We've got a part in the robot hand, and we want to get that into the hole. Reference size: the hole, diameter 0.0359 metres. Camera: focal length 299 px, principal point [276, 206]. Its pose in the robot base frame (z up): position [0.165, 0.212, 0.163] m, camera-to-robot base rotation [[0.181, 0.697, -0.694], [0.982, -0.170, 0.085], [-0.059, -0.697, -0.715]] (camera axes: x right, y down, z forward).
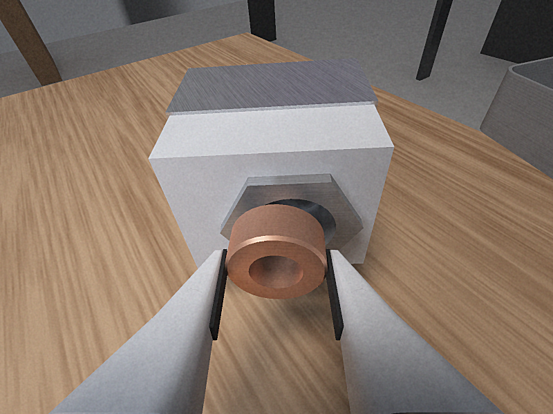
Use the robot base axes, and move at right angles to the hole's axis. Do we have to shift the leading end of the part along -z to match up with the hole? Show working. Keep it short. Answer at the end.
Move right ≈ 5.2 mm, along [0.18, 0.98, -0.02]
Move farther from the camera ≈ 6.6 mm, along [0.00, -0.02, -1.00]
z: 5.2 × -0.02 + 6.6 × -1.0 = -6.7 mm
Answer: yes

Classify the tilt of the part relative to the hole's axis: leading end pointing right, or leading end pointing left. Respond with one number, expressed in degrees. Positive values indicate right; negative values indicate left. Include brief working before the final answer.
Leading end at [277, 239]
10 mm back along its center line: [276, 260]
If it were straight, that would be at [277, 262]
The difference has a component of 1.2 px left
At about 2.93 px/mm, that's 1.2 / 2.93 = 0.4 mm
Its rear end leans asin(0.4 / 10) = 2° that way, so its leading end points right
Answer: 2

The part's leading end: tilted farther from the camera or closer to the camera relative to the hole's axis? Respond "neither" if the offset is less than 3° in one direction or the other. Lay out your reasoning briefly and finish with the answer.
If it were straight, the part would be seen about 52° from end-on
It's seen about 48° from end-on
Its rear end leans 52 - 48 = 4° closer to the camera, so its leading end points farther from the camera
Answer: farther

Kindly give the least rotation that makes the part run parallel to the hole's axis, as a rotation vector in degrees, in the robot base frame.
[1, 4, 2]

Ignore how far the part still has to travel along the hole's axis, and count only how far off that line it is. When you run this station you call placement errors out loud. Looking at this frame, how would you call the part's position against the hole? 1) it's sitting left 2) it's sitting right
1

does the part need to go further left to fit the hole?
no

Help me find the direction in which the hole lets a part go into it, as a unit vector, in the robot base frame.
[-0.98, 0.18, 0.00]

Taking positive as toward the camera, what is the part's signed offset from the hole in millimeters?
+6.6 mm
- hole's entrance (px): [291, 230]
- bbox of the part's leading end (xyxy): [231, 204, 324, 267]
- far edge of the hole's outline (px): [291, 256]
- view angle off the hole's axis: 50°
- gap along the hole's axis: 9.4 mm
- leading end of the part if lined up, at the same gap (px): [291, 249]
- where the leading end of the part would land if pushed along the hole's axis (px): [277, 220]
